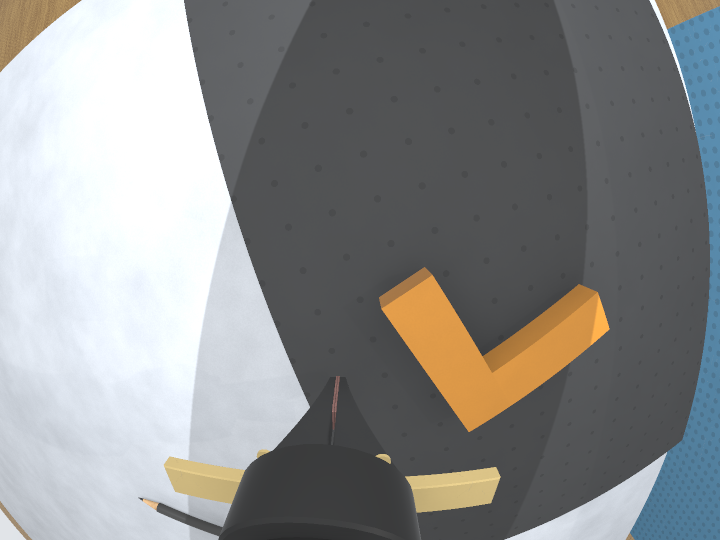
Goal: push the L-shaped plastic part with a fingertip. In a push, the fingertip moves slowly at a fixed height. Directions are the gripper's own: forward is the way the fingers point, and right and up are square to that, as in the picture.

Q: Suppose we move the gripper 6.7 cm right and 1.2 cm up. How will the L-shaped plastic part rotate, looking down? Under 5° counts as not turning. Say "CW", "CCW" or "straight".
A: straight
